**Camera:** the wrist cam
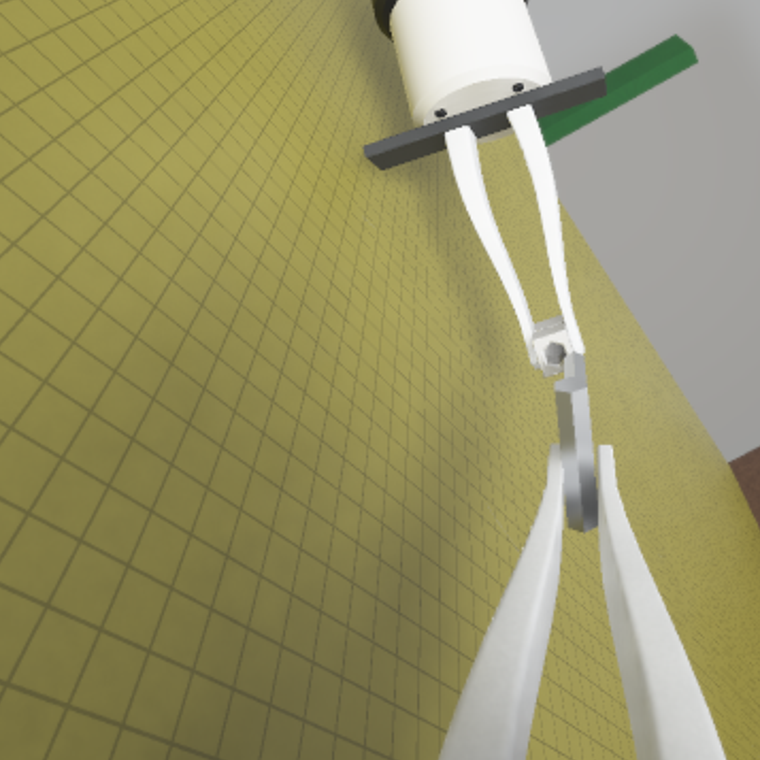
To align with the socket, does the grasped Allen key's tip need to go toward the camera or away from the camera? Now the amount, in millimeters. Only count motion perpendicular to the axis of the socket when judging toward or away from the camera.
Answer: 0.8 mm away
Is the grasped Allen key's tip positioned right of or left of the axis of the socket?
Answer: right
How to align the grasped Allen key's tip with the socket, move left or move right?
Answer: left
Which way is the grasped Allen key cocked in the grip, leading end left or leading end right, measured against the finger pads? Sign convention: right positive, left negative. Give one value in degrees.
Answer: -2
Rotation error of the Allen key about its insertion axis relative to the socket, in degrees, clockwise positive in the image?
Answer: +13
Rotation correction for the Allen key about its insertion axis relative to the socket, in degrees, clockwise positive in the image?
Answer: -13
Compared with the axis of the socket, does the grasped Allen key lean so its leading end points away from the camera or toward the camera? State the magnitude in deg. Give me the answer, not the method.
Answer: 4° toward
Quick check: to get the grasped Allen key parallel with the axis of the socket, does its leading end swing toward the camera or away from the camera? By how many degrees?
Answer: 4° away
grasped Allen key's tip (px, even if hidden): (574, 361)
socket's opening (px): (554, 354)
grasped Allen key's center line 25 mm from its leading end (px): (576, 395)
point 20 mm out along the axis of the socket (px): (554, 373)
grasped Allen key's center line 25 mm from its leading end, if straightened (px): (576, 389)
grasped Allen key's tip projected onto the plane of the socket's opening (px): (573, 351)
